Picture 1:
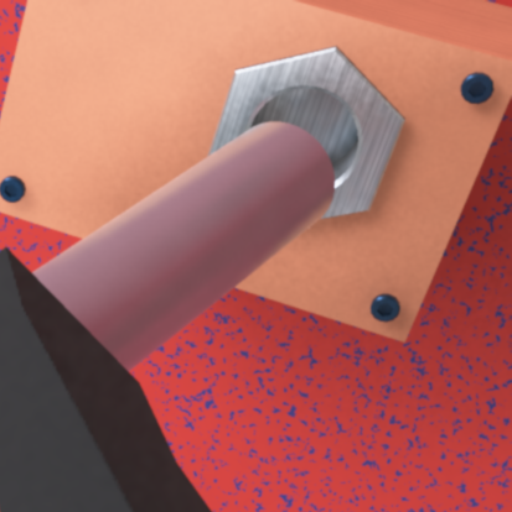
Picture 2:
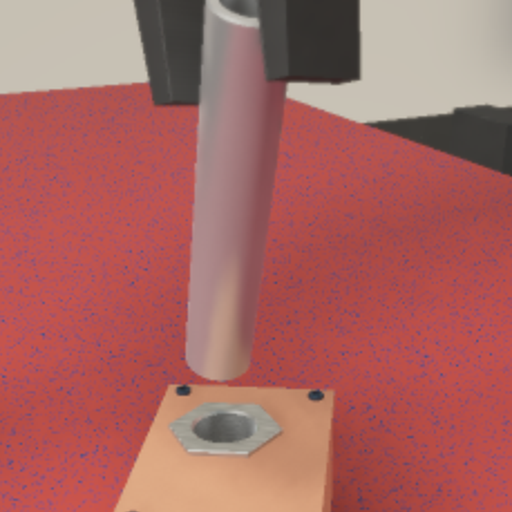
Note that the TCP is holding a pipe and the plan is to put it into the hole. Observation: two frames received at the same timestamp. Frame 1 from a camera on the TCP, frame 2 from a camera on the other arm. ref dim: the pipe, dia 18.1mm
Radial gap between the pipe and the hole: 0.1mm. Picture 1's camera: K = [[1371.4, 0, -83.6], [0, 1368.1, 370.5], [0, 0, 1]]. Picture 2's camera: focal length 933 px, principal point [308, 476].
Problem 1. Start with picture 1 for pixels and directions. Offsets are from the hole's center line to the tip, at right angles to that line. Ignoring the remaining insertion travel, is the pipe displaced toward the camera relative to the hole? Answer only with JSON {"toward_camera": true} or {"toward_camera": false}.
{"toward_camera": true}
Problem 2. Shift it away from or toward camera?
Away
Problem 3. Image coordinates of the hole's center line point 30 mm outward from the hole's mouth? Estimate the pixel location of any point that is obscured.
[282, 199]
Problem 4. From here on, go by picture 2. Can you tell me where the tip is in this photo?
[218, 356]
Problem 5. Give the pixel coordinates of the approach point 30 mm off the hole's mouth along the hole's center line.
[220, 330]
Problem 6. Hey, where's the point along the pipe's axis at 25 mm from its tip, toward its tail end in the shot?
[224, 287]
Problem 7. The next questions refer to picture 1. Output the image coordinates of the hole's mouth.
[302, 142]
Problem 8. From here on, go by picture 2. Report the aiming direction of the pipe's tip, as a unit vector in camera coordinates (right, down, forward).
[-0.14, 0.61, 0.78]
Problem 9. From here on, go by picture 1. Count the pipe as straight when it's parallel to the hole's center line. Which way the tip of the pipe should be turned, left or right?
It should be turned to the left.
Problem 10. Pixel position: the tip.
[281, 176]
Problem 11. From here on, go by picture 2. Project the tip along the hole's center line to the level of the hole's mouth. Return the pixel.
[221, 428]
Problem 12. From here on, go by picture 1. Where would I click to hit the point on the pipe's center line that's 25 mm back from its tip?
[200, 234]
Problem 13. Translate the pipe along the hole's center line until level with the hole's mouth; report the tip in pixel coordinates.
[295, 135]
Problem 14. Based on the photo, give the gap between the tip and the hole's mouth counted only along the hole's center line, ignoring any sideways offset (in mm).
23
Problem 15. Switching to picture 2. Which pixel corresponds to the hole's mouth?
[225, 425]
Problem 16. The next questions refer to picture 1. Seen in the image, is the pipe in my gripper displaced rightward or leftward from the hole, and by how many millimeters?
Leftward, 1 mm
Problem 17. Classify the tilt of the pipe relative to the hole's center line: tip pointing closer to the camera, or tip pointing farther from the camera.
Closer
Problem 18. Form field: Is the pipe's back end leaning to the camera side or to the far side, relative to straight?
The back end leans 9.4° to the far side.
